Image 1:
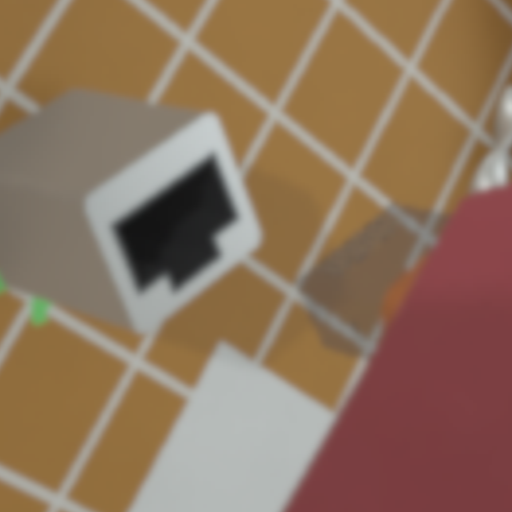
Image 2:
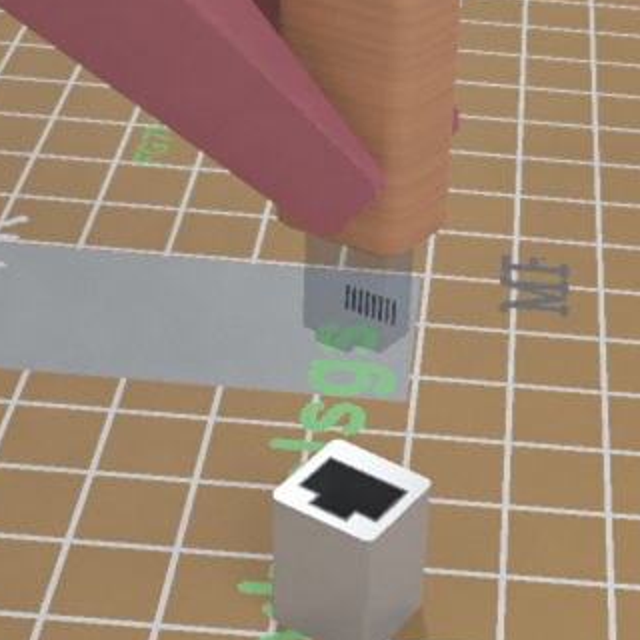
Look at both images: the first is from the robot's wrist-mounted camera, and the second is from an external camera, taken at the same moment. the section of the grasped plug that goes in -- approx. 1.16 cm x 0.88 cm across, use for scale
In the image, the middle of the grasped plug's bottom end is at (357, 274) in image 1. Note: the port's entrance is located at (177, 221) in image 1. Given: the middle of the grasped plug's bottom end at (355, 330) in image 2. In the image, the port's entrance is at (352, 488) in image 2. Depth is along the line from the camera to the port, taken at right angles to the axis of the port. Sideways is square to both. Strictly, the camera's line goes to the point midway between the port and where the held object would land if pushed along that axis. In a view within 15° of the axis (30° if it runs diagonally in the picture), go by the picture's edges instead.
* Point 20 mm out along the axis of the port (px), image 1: (319, 258)
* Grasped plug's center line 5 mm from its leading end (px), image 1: (395, 282)
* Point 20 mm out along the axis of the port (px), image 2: (358, 367)
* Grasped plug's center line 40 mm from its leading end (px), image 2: (369, 27)
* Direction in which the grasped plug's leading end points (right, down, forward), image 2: [-0.08, 0.87, 0.49]
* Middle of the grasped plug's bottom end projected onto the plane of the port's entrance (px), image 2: (348, 486)
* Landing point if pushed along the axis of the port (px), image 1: (171, 225)

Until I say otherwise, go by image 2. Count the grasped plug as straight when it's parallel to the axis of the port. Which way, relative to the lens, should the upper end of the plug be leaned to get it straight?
Toward the lens

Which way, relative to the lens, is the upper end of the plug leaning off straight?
Away from the lens

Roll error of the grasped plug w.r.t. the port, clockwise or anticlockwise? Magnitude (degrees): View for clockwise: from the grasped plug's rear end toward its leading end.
Anticlockwise, 1°

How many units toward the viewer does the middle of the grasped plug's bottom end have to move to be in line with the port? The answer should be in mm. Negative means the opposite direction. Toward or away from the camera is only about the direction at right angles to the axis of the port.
+0.4

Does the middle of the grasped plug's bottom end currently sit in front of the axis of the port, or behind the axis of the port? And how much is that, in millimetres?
Behind, 0.4 mm
